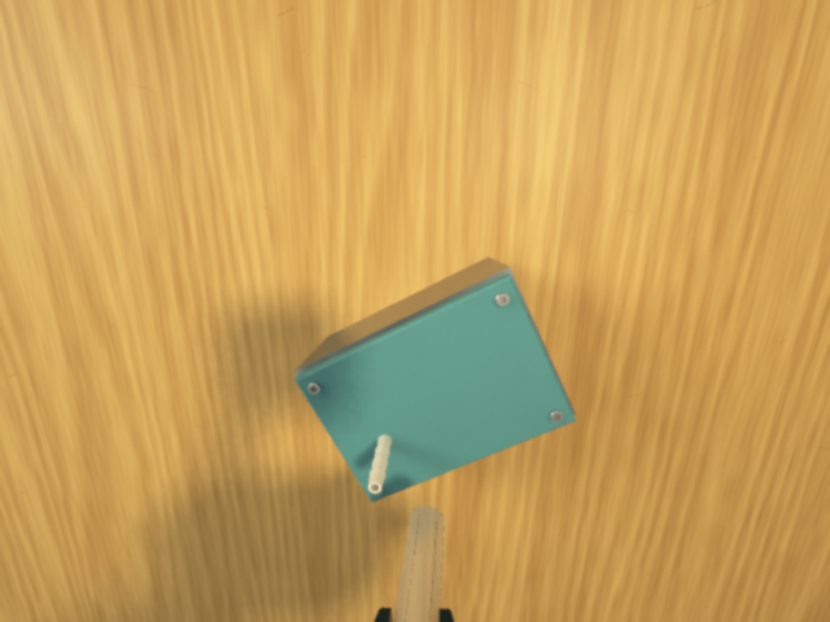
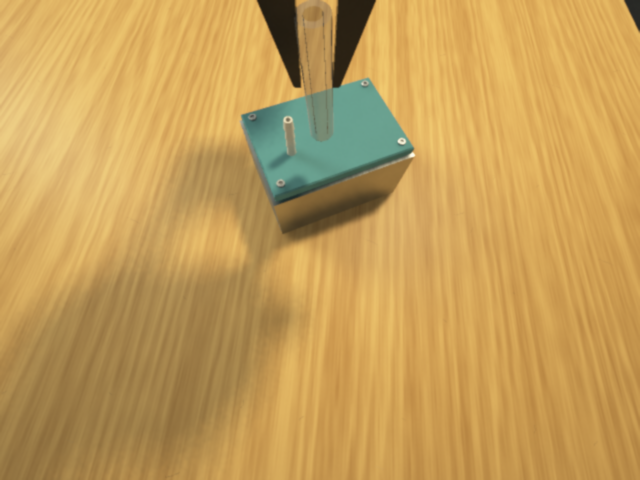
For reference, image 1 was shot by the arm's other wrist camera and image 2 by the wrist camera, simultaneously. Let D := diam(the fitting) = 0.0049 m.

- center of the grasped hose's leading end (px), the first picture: (427,518)
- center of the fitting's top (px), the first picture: (374,487)
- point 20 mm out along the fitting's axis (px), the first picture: (360,553)
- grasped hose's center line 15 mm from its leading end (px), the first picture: (422,574)
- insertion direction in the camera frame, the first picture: [0.05, -0.24, 0.97]
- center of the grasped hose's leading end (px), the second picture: (321,131)
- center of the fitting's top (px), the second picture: (288,119)
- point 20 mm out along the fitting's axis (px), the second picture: (283,78)
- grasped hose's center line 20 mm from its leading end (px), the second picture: (318,93)
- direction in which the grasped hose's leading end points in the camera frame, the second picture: [0.06, 0.25, 0.97]
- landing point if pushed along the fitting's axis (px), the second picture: (321,135)
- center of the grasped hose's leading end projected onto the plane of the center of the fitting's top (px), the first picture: (428,510)

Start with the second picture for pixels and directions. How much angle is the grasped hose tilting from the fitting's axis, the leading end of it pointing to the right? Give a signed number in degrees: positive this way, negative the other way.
5

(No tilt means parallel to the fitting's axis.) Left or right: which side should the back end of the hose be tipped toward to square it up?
Right

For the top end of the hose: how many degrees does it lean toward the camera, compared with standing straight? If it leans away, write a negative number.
+4°

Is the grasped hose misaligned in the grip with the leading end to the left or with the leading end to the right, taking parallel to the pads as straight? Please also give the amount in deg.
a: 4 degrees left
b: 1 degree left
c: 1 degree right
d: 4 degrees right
d

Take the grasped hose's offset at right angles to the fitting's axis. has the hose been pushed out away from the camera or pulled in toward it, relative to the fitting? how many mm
pulled in toward the camera, 9 mm

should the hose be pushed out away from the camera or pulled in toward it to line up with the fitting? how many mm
pushed out away from the camera, 9 mm

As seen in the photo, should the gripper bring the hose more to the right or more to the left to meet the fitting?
It should bring it more to the left.

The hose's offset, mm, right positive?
14 mm

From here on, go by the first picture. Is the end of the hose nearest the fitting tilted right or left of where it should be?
right

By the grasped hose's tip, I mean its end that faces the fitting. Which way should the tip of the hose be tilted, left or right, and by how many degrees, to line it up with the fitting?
Left, 4 degrees
